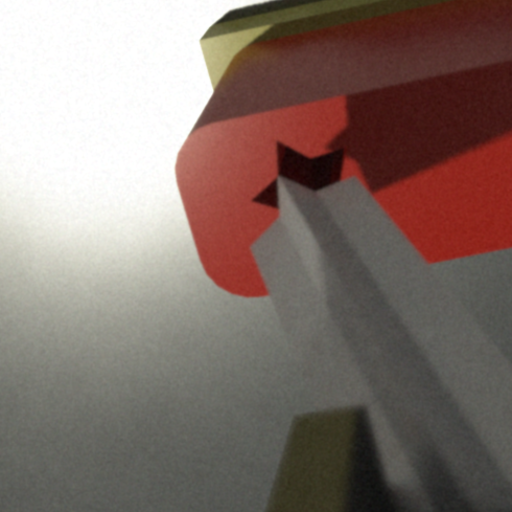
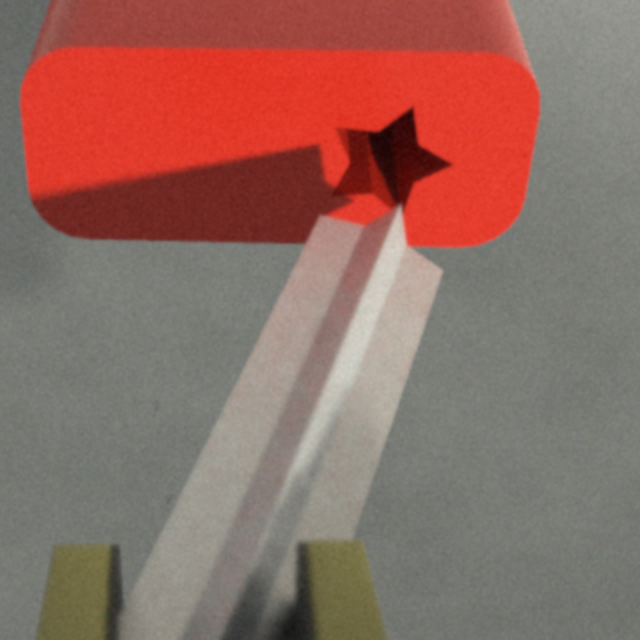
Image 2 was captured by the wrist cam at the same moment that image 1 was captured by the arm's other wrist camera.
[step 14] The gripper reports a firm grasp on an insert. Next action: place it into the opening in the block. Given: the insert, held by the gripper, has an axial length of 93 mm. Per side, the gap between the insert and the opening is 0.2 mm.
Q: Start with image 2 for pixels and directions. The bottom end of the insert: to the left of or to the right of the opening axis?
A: left

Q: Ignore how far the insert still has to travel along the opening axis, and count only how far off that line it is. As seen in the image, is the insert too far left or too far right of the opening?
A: Too far left

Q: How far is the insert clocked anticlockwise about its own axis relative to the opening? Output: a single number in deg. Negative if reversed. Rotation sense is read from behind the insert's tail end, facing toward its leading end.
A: 1

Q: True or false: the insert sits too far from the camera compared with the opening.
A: True

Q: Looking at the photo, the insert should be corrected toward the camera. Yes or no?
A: Yes

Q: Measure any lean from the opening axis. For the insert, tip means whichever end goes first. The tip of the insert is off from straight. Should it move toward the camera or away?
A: toward

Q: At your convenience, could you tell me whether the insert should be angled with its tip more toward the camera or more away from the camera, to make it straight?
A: Toward
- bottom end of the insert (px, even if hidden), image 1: x=311, y=224
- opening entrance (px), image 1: x=308, y=189
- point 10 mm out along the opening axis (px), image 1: x=304, y=208
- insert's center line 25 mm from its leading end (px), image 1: x=346, y=281
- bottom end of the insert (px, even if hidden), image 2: x=375, y=255
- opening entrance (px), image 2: x=386, y=163
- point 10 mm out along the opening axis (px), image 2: x=390, y=193
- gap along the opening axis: 25 mm
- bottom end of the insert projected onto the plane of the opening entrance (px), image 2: x=367, y=176
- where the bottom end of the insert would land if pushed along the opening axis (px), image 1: x=320, y=173

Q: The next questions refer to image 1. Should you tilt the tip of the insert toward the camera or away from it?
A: toward
